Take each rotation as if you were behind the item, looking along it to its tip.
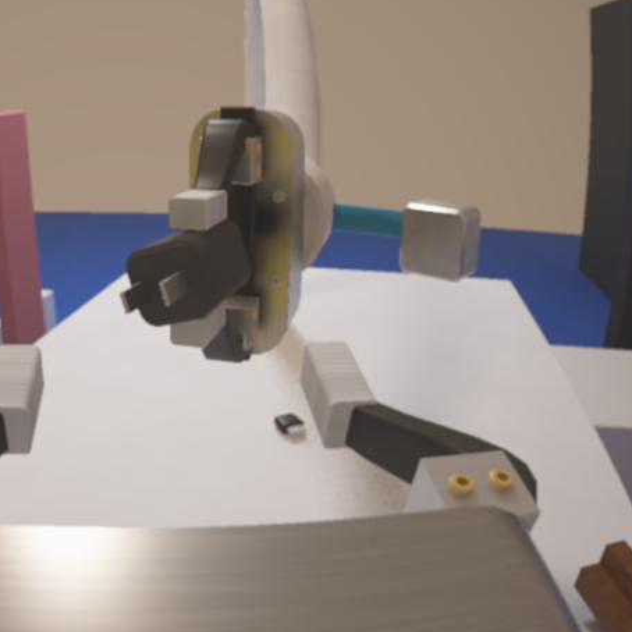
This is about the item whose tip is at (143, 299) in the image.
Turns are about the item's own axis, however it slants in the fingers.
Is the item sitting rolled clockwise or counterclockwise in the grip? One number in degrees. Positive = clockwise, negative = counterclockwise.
+18
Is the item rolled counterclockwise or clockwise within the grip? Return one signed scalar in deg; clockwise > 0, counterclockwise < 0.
+18
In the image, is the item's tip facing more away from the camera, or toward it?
toward
